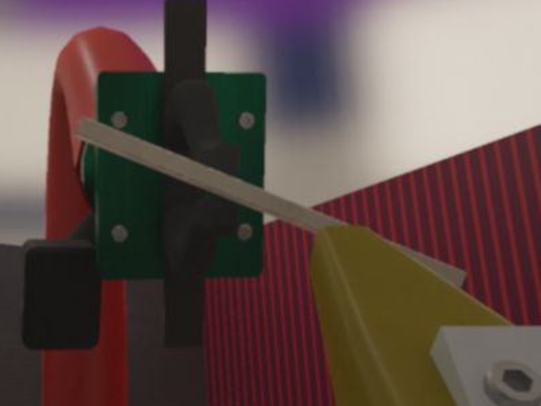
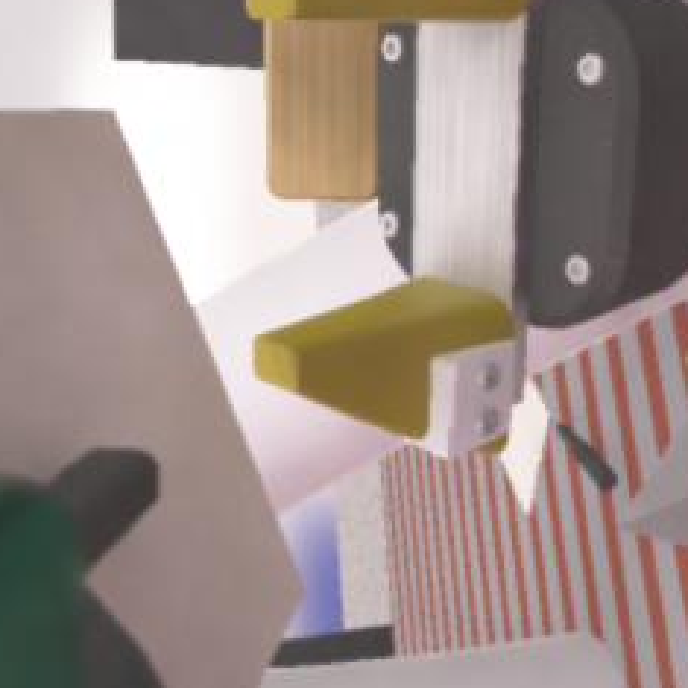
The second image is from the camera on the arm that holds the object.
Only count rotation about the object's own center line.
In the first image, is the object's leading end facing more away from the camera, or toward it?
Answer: Toward

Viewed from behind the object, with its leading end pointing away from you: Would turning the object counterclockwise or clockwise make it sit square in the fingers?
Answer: Clockwise
